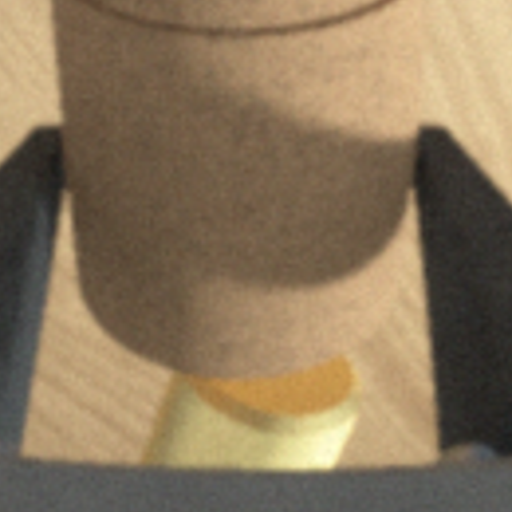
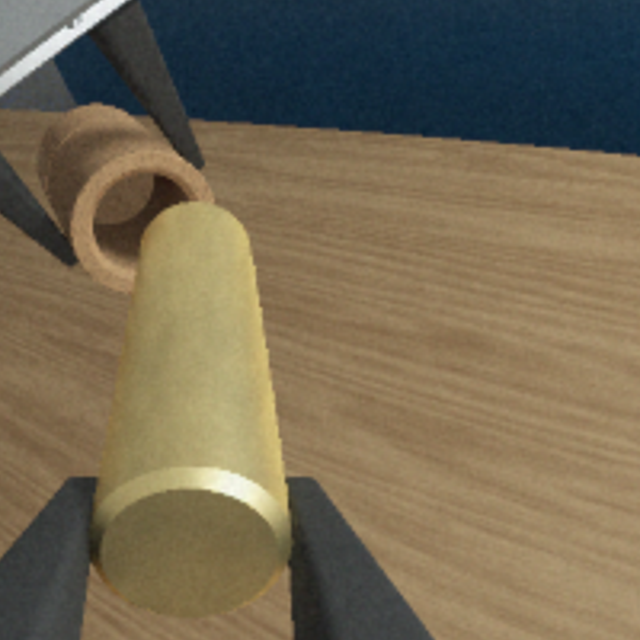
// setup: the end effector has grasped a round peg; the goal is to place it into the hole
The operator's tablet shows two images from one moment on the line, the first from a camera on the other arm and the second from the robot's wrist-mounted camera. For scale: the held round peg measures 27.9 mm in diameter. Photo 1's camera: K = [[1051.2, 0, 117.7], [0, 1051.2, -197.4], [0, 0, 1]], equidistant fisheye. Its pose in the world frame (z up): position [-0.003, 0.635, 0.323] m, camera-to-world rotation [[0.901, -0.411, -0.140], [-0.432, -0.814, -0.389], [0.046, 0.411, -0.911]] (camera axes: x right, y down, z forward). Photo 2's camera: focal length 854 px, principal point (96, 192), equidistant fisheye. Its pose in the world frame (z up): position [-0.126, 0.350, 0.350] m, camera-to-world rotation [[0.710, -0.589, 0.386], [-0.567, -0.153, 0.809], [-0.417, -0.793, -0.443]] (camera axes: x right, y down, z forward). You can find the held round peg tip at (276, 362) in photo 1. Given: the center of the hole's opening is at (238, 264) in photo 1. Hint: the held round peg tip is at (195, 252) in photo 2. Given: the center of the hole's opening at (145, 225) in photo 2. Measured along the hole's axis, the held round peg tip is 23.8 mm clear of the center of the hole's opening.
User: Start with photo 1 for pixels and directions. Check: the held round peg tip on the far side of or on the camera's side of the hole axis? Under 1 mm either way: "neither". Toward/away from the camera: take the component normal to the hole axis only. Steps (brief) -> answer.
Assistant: Photo 1: tip at (276, 362), hole at (238, 264)
Photo 2: tip at (195, 252), hole at (145, 225)
Let g be the gap along the axis, d the offset away from photo 1's camera, and s the offset to the right in photo 1
s ≈ 5.6 mm
In photo 1 it looks 14.9 mm out along the axis: 0.74 g - 0.67 d + 0.02 s = 14.9
In photo 2 it looks 13.2 mm out along the axis: 0.39 g + 0.92 d + 0.01 s = 13.2
Solving: g = 23.8 mm, d = 4.2 mm
=> far side
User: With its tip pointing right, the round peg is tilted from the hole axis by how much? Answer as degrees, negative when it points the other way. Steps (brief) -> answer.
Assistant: Tip at (276, 362)
10 mm back along its center line: (256, 410)
If it were straight, that would be at (273, 404)
The difference has a component of 17.0 px left
At about 6.67 px/mm, that's 17.0 / 6.67 = 2.5 mm
Its tail end leans asin(2.5 / 10) = 14° that way, so its tip points right
=> 14
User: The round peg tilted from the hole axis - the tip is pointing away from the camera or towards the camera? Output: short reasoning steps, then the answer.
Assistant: Tip at (276, 362)
10 mm back along its center line: (256, 410)
If it were straight, that would be at (273, 404)
The difference has a component of 7.6 px towards the camera
At about 4.87 px/mm, that's 7.6 / 4.87 = 1.6 mm
Its tail end leans asin(1.6 / 10) = 9° that way, so its tip points away from the camera
=> away
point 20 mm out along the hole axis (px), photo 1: (236, 365)
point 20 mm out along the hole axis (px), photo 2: (164, 249)
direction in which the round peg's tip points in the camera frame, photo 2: [0.11, -0.30, 0.95]
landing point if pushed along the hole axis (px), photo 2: (169, 223)
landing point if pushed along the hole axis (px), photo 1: (282, 243)
